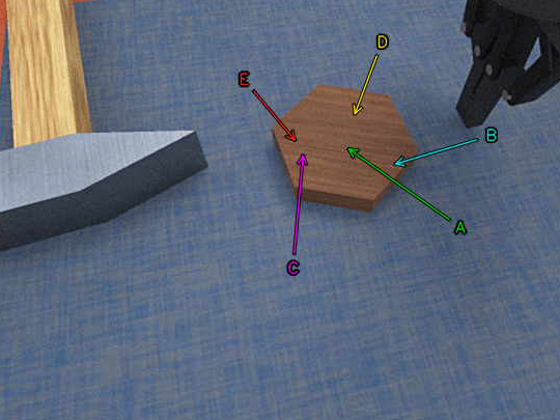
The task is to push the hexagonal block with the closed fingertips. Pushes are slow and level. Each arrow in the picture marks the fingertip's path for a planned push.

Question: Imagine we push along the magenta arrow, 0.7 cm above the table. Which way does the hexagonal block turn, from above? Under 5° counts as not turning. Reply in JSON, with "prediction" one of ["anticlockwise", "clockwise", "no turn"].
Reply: {"prediction": "clockwise"}
